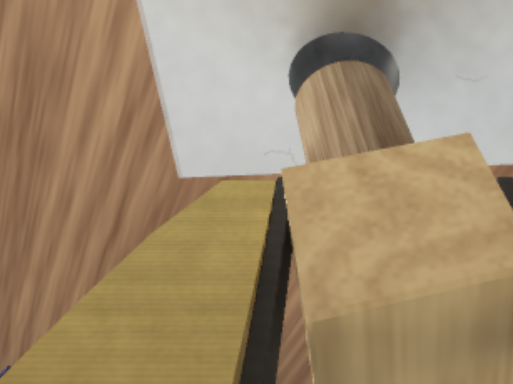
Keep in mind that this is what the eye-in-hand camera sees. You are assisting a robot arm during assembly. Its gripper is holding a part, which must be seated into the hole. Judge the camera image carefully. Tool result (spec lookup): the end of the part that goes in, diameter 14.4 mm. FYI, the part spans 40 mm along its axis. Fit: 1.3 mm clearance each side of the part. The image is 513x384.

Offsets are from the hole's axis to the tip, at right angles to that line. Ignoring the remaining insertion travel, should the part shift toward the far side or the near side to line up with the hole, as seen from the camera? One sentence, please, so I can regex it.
It should shift toward the near side.

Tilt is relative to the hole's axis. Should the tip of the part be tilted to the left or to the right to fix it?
The tip should be tilted to the right.
